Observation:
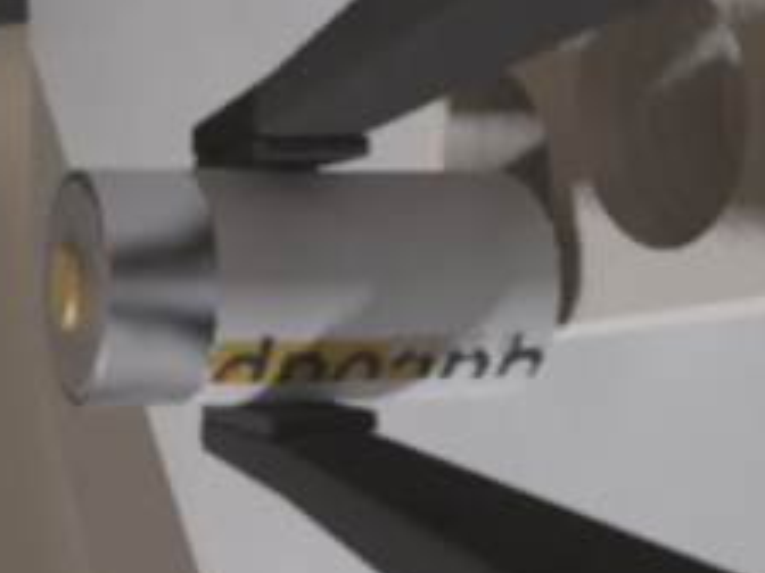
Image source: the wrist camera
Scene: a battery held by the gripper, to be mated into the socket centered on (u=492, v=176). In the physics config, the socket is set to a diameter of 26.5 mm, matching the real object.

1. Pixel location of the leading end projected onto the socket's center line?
[459, 180]
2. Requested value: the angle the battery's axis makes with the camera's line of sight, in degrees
58
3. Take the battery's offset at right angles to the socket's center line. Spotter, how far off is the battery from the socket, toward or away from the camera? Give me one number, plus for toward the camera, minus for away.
+5.1 mm
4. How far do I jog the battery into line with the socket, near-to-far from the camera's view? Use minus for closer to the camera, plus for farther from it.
+5.1 mm
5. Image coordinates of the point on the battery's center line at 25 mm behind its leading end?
[287, 285]
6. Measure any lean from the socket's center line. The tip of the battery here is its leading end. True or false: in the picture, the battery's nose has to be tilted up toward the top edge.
True
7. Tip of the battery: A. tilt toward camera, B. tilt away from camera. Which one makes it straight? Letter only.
A
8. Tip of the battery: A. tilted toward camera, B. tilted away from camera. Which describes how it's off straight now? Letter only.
B
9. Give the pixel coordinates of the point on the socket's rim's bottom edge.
[505, 286]
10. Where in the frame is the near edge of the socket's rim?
[550, 165]
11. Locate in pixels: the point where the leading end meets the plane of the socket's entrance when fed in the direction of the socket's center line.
[526, 279]
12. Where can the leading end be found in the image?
[492, 283]
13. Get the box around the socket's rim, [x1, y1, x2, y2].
[442, 65, 551, 286]
